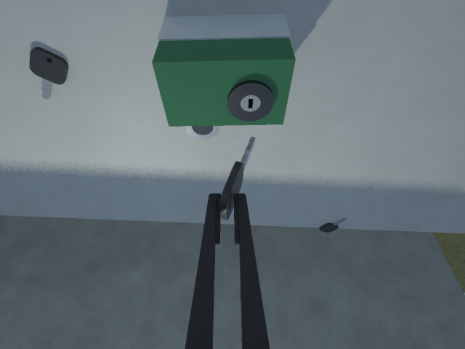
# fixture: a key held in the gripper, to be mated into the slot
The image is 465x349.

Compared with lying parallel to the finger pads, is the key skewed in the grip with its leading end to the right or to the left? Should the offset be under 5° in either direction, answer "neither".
right
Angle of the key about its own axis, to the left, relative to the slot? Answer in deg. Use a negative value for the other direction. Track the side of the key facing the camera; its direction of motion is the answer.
-1
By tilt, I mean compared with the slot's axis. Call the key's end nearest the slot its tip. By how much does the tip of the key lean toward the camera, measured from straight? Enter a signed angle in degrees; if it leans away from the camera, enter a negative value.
4°
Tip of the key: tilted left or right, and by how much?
Right by 21°
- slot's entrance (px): [250, 103]
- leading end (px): [253, 138]
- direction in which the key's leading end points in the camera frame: [0.35, -0.80, 0.48]
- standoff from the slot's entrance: 32.2 mm
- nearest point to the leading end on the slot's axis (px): [253, 137]
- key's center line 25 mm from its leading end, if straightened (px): [256, 170]
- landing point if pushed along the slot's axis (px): [250, 104]
